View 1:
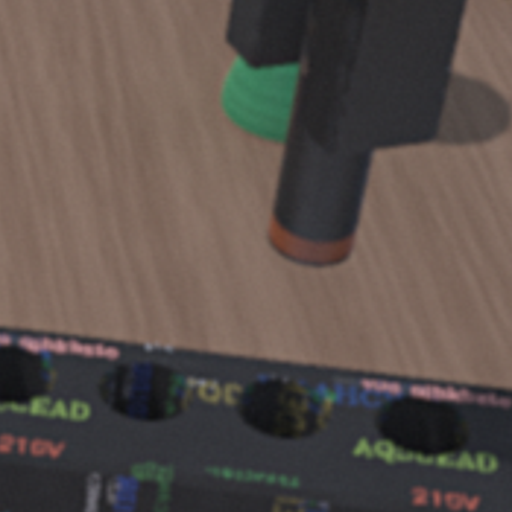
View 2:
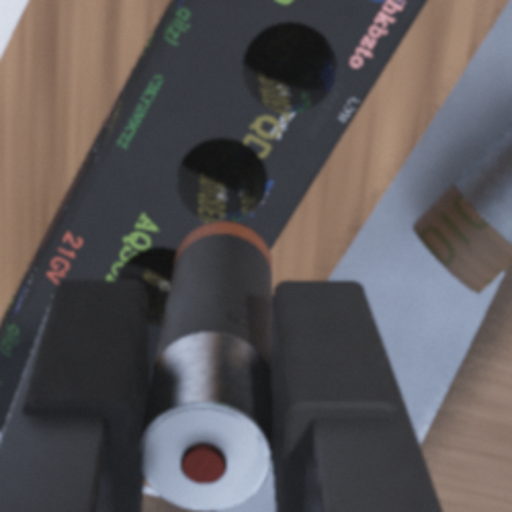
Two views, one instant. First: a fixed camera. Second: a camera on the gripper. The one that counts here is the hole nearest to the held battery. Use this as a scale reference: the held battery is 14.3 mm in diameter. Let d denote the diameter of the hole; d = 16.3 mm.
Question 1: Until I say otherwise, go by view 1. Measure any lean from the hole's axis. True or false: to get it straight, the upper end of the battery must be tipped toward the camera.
False
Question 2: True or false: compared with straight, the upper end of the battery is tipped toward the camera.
True
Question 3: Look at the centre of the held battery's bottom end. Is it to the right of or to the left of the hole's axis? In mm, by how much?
0.5 mm right
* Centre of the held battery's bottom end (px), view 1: [310, 241]
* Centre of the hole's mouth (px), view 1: [283, 408]
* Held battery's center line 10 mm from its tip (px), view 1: [320, 193]
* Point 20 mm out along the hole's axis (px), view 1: [296, 316]
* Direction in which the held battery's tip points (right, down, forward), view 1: [-0.08, 0.83, 0.55]
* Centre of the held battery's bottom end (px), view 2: [224, 263]
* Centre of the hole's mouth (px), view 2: [222, 181]
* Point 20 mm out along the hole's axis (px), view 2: [223, 221]
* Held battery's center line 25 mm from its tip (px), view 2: [215, 345]
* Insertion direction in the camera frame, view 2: [0.00, -0.47, 0.88]
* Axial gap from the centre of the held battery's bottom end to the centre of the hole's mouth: 35.5 mm
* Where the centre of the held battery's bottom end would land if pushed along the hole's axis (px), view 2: [222, 184]
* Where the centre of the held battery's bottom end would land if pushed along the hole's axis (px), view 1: [285, 407]
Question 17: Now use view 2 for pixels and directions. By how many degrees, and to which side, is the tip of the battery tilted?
3° to the right
